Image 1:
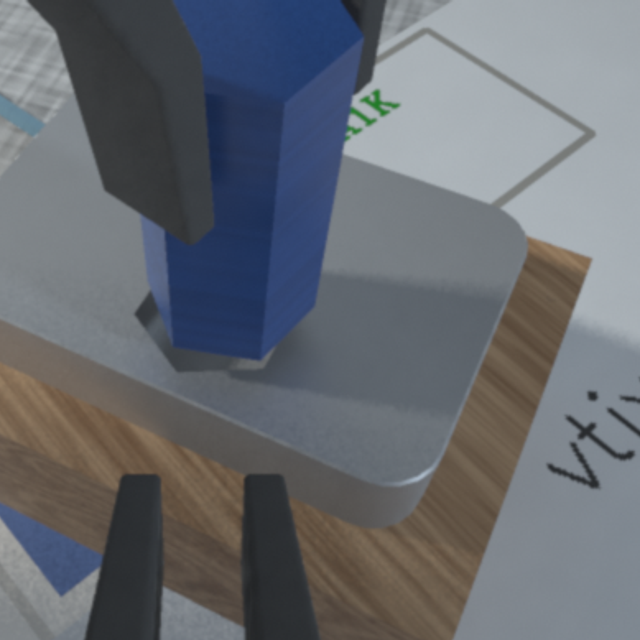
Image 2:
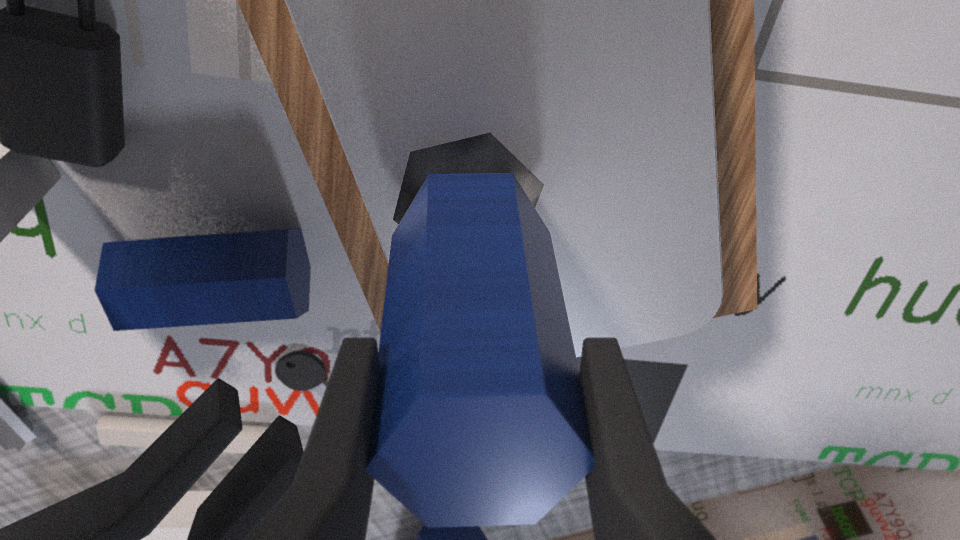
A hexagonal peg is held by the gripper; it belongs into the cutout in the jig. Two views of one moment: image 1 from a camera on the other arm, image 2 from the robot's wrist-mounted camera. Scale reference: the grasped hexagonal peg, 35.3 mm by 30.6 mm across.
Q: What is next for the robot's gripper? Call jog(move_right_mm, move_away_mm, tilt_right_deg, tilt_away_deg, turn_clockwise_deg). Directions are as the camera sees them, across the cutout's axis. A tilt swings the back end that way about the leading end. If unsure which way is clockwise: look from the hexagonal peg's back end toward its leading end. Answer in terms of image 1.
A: jog(-3.0, 1.7, -1, 1, -14)
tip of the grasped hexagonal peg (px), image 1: [230, 293]
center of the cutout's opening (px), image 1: [216, 310]
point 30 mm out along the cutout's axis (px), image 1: [215, 213]
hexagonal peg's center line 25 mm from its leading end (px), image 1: [232, 209]
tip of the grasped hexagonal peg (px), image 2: [471, 233]
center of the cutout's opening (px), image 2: [467, 202]
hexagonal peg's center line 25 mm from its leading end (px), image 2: [474, 305]
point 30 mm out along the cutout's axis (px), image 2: [471, 279]
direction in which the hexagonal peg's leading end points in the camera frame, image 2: [-0.04, -0.60, 0.80]
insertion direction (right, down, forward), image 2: [-0.04, -0.58, 0.81]
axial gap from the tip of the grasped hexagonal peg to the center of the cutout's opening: 8.2 mm
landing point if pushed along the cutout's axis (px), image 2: [470, 214]
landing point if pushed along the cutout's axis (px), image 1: [229, 316]
